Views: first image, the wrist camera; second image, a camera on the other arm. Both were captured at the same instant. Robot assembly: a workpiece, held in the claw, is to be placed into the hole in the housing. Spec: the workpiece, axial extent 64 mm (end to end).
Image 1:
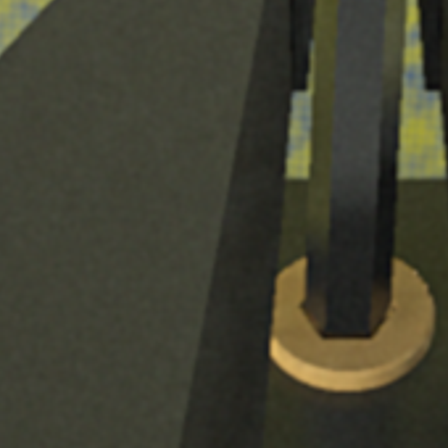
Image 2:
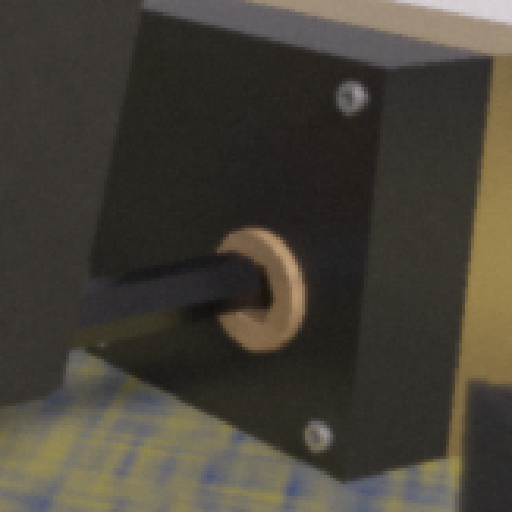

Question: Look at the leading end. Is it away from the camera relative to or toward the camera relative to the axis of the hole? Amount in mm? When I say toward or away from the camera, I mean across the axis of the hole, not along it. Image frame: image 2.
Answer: Toward, 0.9 mm

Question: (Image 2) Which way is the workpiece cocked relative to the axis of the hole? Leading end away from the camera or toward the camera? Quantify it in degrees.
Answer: Toward, 3.6°

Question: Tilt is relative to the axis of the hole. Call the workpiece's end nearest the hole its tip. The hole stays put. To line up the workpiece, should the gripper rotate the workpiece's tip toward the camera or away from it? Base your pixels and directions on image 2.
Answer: Rotate the tip 3.6° away from the camera.

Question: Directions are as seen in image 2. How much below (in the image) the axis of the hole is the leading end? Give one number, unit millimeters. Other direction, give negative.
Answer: -2.0
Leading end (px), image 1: (347, 310)
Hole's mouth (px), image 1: (348, 306)
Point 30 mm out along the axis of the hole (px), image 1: (347, 64)
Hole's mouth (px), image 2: (250, 291)
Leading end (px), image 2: (244, 278)
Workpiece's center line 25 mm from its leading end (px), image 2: (109, 308)
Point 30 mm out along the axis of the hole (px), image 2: (94, 318)
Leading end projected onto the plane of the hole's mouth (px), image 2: (251, 277)
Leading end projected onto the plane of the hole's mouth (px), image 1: (347, 321)
